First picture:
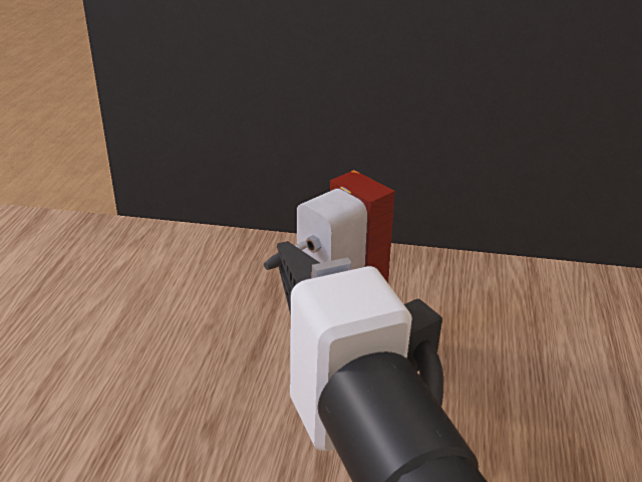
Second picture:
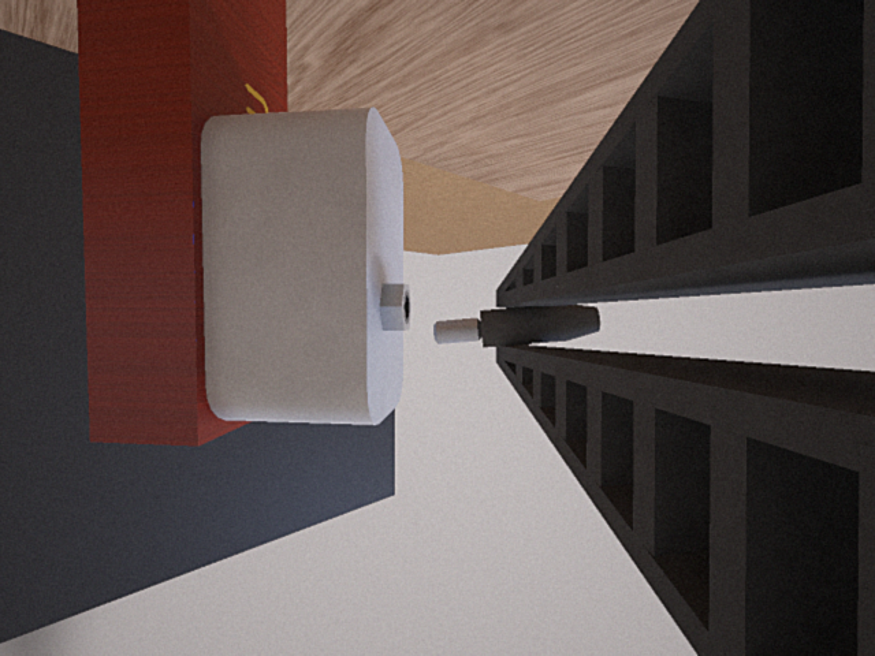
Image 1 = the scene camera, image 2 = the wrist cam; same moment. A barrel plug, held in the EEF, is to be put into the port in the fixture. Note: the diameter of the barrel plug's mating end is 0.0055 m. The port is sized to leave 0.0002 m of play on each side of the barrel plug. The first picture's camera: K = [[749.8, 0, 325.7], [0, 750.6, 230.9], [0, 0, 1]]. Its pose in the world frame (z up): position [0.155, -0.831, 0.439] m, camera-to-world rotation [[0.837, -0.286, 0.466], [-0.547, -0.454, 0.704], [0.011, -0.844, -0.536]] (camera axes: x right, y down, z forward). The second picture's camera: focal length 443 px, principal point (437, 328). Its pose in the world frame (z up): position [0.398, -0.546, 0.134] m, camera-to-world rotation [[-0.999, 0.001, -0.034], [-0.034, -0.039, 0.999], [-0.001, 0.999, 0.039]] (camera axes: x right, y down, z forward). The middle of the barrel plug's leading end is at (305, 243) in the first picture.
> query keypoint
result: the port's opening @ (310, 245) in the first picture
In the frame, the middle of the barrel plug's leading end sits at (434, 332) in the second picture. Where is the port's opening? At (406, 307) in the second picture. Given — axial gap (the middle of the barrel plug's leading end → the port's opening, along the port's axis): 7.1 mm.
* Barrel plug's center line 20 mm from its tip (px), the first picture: (284, 255)
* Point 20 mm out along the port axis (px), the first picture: (289, 255)
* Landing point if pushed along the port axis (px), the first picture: (313, 240)
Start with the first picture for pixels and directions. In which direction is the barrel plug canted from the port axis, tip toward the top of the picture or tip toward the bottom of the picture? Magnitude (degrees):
4° up
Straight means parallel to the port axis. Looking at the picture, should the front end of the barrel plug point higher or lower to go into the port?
lower
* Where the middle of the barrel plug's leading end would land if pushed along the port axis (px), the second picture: (404, 332)
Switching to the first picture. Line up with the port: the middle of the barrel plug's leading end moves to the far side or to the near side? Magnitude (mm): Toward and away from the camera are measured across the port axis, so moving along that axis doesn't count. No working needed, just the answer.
6 mm to the far side
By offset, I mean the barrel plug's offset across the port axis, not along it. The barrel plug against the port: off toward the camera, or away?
toward the camera
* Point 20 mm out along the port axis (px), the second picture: (490, 307)
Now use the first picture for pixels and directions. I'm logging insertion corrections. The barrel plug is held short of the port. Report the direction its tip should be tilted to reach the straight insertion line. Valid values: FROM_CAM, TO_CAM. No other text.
FROM_CAM
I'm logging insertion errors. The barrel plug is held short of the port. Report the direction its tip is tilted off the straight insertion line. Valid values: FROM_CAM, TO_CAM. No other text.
TO_CAM
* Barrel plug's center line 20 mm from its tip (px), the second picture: (520, 325)
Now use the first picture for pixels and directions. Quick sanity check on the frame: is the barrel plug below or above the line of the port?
Above
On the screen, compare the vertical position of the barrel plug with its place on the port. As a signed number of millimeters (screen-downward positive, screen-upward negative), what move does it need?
+3 mm
